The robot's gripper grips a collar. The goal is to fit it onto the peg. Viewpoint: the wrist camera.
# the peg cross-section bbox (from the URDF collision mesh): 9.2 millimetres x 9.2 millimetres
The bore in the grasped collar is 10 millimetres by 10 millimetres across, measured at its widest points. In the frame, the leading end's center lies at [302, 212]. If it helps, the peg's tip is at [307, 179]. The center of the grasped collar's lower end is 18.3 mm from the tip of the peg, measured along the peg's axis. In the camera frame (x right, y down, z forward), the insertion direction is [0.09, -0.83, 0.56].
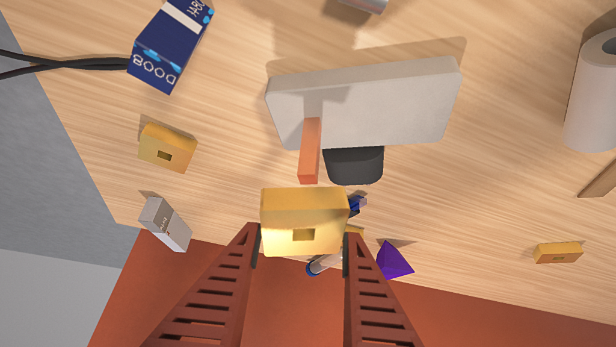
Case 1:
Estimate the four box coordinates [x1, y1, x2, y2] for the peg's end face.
[296, 174, 317, 184]
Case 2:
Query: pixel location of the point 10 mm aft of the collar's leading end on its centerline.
[303, 230]
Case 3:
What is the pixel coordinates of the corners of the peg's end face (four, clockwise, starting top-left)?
[296, 174], [314, 174], [317, 184], [300, 184]
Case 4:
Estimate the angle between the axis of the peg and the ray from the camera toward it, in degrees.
57°
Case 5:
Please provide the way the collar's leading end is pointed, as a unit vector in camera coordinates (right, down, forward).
[-0.07, -0.71, 0.70]
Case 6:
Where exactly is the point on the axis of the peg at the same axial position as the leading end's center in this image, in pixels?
[304, 211]
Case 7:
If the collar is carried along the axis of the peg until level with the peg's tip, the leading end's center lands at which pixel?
[305, 180]
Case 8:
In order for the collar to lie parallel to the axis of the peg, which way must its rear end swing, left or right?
left
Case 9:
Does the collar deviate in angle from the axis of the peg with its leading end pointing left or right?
left
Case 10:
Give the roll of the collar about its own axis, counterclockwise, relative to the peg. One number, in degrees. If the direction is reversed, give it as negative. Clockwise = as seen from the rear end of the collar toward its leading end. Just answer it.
-13
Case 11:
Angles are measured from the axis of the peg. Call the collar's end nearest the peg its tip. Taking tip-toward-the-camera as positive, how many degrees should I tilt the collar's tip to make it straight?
11 degrees
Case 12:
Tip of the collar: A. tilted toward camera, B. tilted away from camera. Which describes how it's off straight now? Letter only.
B
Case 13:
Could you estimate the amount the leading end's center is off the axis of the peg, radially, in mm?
1.5 mm
